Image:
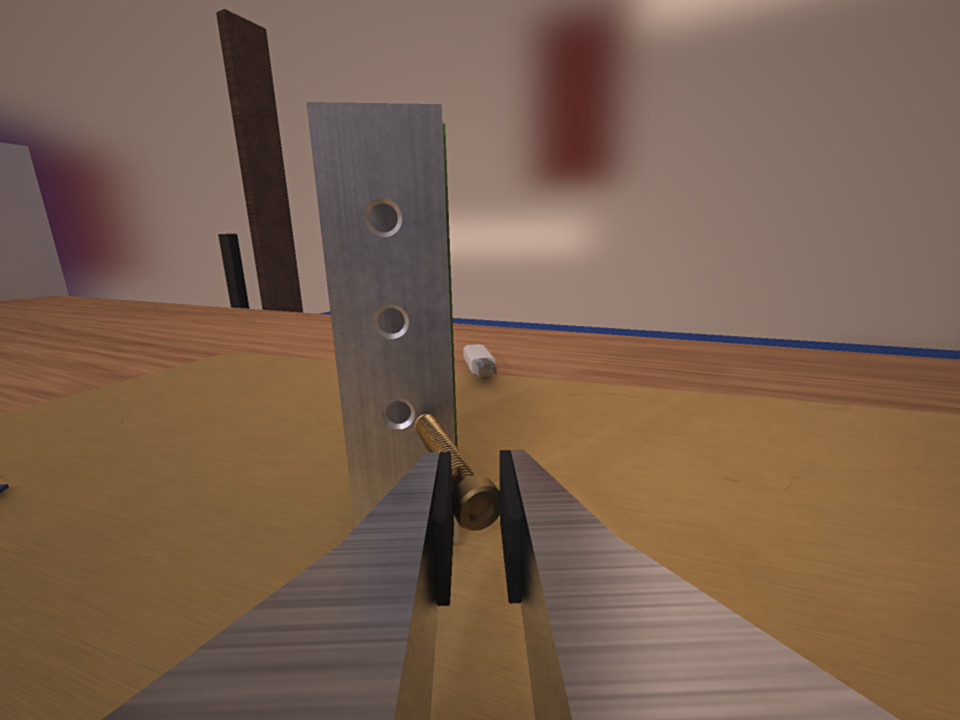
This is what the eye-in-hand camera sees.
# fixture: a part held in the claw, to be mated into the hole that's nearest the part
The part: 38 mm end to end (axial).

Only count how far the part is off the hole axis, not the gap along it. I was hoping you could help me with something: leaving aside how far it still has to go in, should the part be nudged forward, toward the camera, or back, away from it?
forward
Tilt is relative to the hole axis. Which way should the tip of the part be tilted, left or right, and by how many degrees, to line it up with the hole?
Right, 15 degrees
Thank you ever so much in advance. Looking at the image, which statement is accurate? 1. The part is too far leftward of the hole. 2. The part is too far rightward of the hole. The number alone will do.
2
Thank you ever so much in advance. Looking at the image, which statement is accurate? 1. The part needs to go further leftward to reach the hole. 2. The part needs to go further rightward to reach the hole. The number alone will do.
1
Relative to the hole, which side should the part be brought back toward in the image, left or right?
Left
